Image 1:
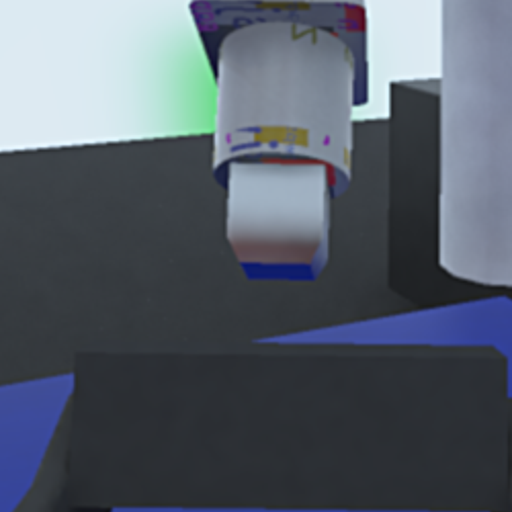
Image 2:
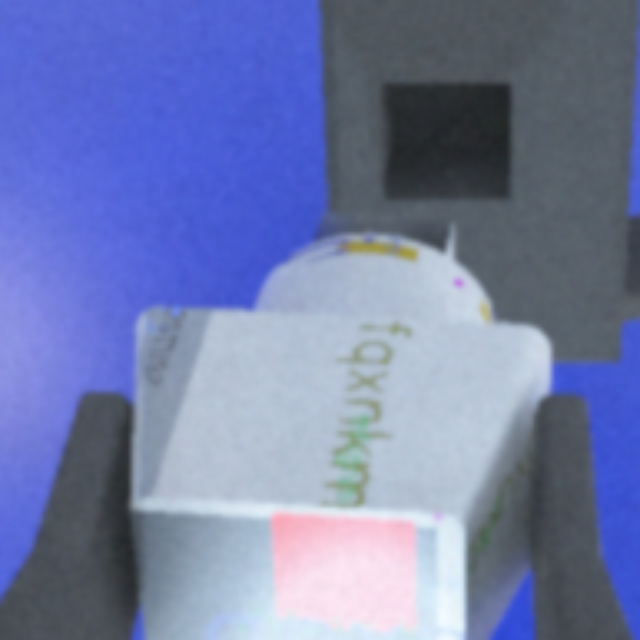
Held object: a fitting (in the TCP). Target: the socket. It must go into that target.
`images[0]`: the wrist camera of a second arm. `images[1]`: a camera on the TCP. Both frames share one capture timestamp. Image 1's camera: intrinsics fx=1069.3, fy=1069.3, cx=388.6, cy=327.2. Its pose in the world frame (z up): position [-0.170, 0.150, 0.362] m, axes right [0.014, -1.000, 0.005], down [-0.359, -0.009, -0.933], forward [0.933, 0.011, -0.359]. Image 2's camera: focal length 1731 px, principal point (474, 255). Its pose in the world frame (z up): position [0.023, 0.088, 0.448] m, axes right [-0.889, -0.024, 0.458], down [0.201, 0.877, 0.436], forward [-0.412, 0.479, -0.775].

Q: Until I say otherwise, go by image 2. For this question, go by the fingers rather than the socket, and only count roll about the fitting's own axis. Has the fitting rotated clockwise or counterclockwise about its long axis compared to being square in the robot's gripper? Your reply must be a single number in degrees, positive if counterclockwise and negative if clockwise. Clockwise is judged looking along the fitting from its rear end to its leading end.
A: 0
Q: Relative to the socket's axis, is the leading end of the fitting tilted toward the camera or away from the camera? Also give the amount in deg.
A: 0°
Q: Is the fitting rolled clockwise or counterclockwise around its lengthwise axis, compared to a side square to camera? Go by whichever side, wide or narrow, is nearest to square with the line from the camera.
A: counterclockwise
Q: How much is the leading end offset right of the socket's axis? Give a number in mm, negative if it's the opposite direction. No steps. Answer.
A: -4.4
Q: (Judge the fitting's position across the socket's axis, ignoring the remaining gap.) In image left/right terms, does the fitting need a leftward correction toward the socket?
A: No
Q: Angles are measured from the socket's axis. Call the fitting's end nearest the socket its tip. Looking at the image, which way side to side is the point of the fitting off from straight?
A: Right
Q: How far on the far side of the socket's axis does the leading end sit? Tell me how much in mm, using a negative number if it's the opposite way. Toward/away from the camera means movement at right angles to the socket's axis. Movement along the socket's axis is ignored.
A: +7.0
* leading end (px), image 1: (278, 271)
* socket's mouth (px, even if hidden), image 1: (325, 355)
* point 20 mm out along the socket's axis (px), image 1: (328, 199)
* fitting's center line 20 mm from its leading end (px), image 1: (284, 127)
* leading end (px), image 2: (393, 258)
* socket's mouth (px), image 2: (446, 143)
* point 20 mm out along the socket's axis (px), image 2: (443, 239)
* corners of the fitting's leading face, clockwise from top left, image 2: (344, 213), (441, 217), (441, 302), (347, 297)
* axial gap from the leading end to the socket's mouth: 11.4 mm
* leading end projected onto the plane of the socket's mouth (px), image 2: (398, 203)
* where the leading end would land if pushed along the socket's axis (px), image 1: (276, 357)
